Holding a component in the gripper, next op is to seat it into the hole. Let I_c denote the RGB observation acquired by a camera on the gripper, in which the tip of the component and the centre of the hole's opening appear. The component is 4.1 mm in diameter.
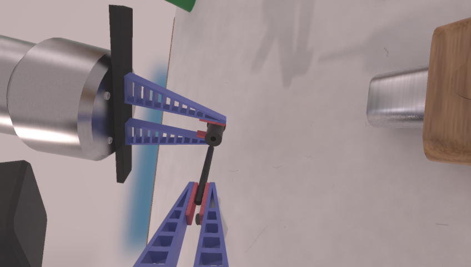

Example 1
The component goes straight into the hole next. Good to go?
Yes. It's lined up and straight, so slide it straight in.
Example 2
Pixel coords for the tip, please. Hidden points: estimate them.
(211, 147)
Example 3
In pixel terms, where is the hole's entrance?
(213, 139)
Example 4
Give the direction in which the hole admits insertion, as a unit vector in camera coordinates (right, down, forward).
[0.03, -0.50, 0.87]
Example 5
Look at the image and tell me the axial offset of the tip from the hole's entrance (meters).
0.011
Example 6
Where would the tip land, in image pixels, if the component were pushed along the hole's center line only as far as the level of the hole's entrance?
(213, 139)
